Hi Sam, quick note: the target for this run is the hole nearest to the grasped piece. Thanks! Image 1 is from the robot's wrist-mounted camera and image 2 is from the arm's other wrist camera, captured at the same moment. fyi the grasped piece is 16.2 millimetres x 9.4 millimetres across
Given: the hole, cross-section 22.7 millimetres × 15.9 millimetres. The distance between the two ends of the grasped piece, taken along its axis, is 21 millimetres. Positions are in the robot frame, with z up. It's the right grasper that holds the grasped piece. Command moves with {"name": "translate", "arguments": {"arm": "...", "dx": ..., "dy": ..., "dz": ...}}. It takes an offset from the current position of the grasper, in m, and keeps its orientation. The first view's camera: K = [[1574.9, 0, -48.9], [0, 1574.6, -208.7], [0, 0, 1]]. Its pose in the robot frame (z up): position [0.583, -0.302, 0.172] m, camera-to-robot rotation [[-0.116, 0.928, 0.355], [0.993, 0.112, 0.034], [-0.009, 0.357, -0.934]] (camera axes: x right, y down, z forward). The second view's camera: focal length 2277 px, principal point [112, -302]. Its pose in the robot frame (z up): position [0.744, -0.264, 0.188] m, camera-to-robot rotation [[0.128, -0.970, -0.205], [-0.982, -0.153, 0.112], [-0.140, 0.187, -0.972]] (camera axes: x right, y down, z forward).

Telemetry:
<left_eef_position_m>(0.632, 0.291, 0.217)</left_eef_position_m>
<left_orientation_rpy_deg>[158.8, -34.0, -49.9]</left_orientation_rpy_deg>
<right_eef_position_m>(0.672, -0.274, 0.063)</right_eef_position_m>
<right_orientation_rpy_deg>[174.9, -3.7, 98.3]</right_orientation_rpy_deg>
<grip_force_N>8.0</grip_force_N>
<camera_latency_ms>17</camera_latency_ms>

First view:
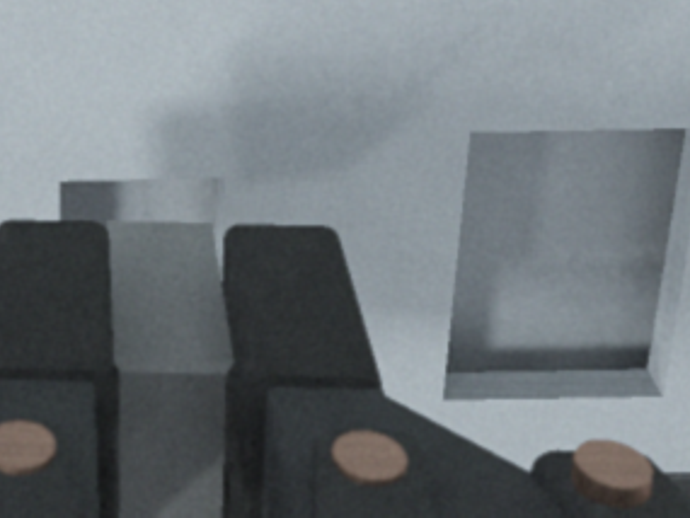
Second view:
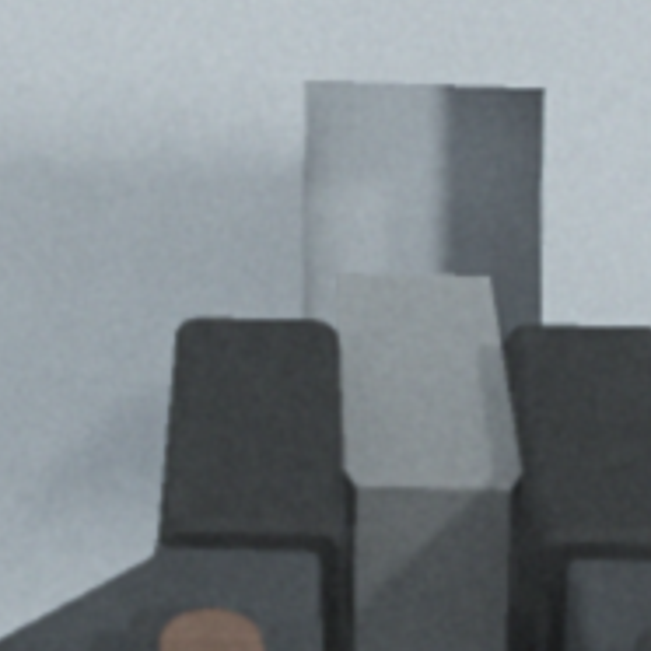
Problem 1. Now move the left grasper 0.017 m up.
{"name": "translate", "arguments": {"arm": "left", "dx": 0.000, "dy": 0.000, "dz": 0.017}}
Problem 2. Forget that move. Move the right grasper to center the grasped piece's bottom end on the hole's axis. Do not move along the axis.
{"name": "translate", "arguments": {"arm": "right", "dx": 0.005, "dy": 0.000, "dz": 0.000}}
